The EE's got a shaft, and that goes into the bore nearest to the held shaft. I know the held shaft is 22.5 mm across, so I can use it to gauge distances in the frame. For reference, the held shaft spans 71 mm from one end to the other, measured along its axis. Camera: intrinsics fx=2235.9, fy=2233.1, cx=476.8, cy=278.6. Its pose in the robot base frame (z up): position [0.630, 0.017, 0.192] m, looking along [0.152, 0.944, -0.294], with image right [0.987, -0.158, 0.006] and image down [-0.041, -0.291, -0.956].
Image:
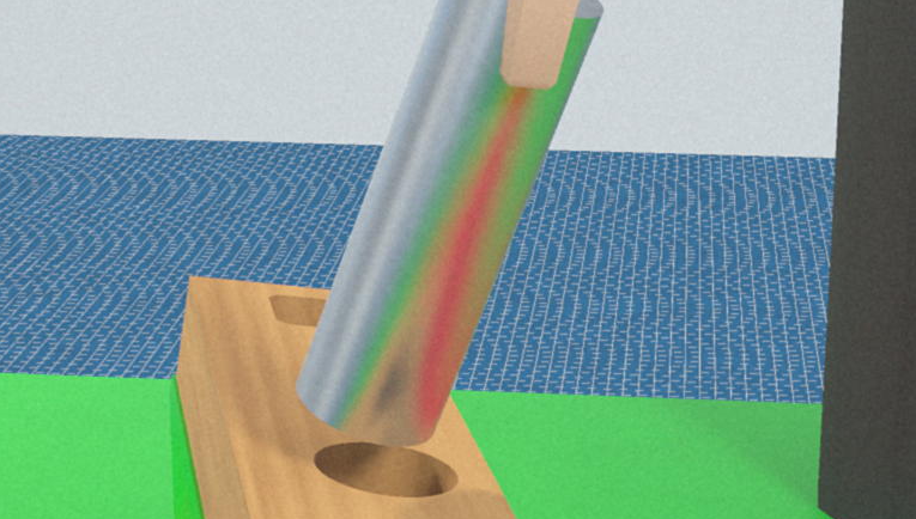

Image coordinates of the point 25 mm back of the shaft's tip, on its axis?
(420,265)
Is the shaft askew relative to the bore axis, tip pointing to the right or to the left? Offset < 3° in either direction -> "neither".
Left
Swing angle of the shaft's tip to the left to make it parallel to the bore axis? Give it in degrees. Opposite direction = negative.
-11
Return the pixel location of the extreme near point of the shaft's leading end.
(358,438)
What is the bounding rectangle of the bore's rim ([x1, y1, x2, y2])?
[313, 442, 458, 497]
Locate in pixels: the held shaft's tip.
(366,405)
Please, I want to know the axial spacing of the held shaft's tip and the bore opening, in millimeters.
10.2
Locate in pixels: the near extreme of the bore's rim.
(382,495)
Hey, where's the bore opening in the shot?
(386,469)
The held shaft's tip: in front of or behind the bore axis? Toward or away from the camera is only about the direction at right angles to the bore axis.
In front
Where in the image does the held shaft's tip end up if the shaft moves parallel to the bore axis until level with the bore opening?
(356,467)
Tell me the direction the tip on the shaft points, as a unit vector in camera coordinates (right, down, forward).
[-0.34, 0.86, 0.38]
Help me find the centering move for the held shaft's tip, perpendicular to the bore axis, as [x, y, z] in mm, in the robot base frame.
[4.7, 0.5, -0.7]
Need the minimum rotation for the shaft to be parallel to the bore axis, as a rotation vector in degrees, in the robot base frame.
[-10, -9, 2]
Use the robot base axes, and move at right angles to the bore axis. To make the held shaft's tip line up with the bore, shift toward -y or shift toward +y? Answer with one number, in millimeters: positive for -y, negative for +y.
-0.5
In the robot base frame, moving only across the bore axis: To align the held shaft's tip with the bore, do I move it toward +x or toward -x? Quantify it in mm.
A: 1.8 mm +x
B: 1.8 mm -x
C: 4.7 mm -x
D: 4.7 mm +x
D
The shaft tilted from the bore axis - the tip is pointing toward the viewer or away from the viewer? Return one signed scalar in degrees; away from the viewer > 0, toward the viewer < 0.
8
